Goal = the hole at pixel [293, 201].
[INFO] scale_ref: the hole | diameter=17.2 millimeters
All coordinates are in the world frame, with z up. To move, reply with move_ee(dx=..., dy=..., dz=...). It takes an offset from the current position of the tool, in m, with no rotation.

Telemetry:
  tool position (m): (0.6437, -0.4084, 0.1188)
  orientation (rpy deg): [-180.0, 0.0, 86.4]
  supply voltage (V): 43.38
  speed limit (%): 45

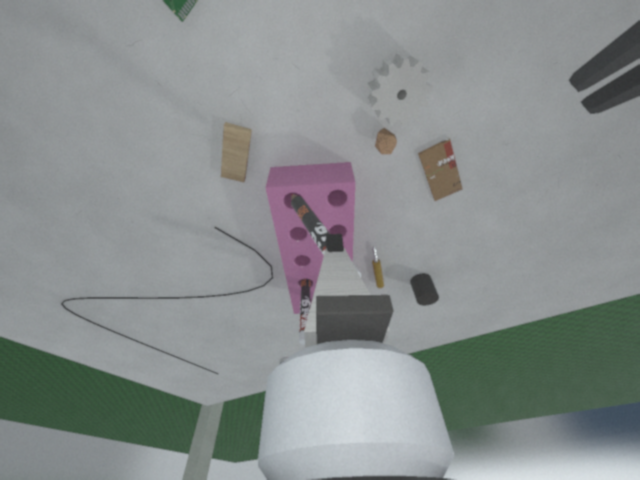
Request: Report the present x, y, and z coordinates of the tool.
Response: (0.6437, -0.4084, 0.1188)

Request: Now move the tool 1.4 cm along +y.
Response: move_ee(dx=0.0000, dy=0.0140, dz=0.0000)

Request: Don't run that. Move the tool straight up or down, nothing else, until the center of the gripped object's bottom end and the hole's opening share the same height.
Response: move_ee(dx=0.0000, dy=0.0000, dz=-0.0116)
